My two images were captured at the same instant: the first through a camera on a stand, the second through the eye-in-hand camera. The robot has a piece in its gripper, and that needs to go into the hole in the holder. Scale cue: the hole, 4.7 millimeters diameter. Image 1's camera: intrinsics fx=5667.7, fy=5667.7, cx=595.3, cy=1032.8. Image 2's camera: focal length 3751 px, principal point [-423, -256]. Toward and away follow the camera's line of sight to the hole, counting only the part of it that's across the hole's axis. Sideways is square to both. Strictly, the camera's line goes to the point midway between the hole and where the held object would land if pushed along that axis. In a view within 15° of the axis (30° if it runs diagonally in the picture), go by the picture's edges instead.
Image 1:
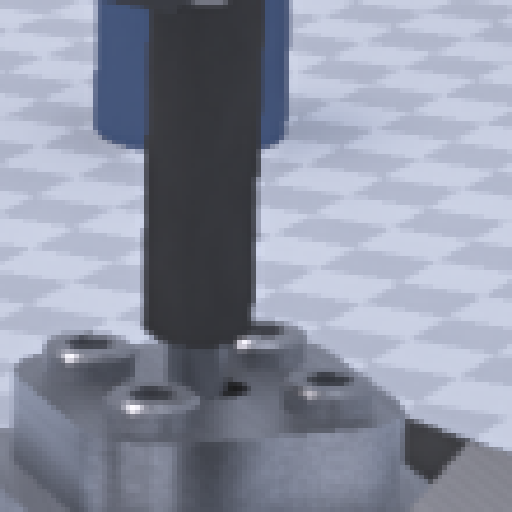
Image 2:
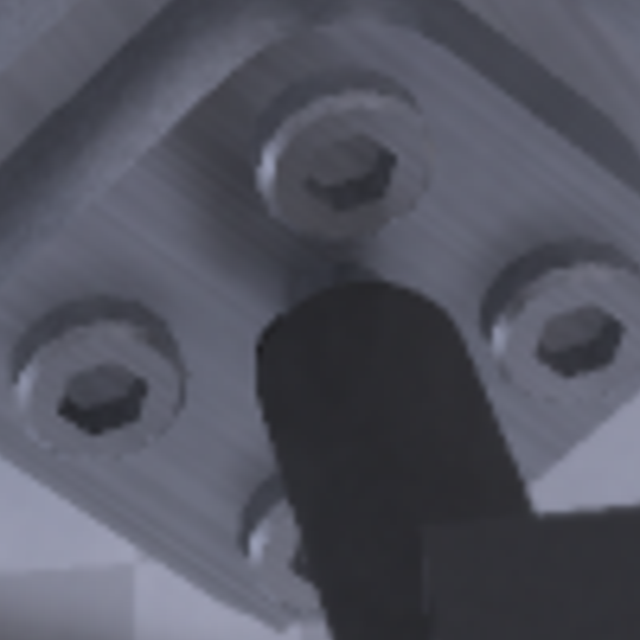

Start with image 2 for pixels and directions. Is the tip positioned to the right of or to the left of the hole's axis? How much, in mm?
right, 1.4 mm
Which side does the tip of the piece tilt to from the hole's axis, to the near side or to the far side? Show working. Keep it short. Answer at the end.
Tip at [338, 309]
10 mm back along its center line: [388, 446]
If it were straight, that would be at [405, 476]
The difference has a component of 32.5 px to the near side
At about 21.1 px/mm, that's 32.5 / 21.1 = 1.5 mm
Its rear end leans asin(1.5 / 10) = 9° that way, so its tip points to the far side
Answer: far side
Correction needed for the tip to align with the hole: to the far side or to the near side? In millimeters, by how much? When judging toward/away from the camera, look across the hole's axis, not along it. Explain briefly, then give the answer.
Image 2: tip at [338, 309], hole at [314, 348]
Image 1: tip at [195, 388], hole at [217, 388]
Let g be the gap along the axis, d the offset away from image 2's camera, and s the offset to the right in image 2
s ≈ 1.4 mm
In image 2 it looks -1.1 mm out along the axis: 0.65 g + 0.76 d - 0.01 s = -1.1
In image 1 it looks -0.1 mm out along the axis: 0.96 g + 0.29 d + 0.03 s = -0.1
Solving: g = 0.4 mm, d = -1.8 mm
Answer: far side, 1.8 mm
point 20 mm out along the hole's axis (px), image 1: [225, 113]
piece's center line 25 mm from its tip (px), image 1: [205, 59]
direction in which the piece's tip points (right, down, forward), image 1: [-0.07, 0.85, 0.53]
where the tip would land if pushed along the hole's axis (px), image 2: [335, 302]
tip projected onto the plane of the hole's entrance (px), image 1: [195, 394]
